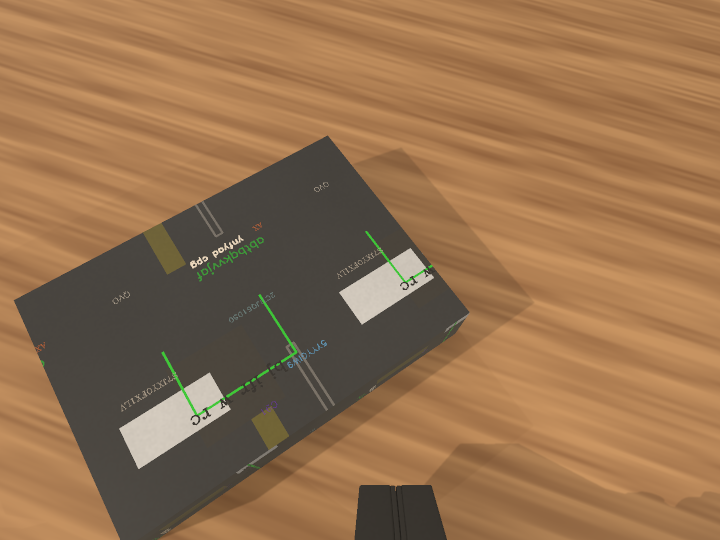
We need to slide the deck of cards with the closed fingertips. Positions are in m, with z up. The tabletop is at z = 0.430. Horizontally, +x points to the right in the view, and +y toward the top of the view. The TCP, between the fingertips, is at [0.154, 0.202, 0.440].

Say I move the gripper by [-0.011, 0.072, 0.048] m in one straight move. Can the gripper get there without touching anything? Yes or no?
Yes

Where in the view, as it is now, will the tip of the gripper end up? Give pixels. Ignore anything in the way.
[341, 79]
